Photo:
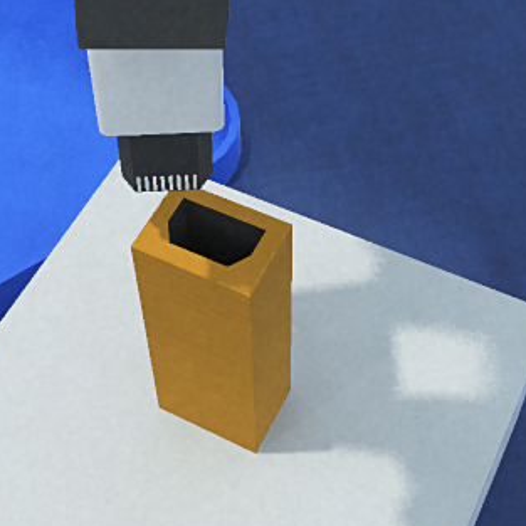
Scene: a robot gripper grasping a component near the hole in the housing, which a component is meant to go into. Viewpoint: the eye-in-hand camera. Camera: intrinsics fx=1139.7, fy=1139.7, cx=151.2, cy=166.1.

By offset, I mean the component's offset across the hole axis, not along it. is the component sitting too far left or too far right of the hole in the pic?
too far left

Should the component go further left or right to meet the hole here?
right

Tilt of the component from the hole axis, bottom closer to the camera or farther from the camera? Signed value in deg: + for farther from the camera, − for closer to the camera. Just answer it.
0.1

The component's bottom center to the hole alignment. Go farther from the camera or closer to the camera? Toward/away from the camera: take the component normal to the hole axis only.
Closer

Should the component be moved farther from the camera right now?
No

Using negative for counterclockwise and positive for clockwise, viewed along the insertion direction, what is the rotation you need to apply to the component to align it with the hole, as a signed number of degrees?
+29.7°

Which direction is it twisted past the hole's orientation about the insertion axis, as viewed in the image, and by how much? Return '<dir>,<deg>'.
counterclockwise,29.7
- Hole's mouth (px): (211, 234)
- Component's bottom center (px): (167, 171)
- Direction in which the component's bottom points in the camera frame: [0.06, 0.63, 0.77]
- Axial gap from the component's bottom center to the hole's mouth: 9.5 mm
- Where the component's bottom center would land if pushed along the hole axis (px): (172, 207)
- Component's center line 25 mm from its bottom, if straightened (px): (153, 59)
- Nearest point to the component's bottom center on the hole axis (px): (208, 197)
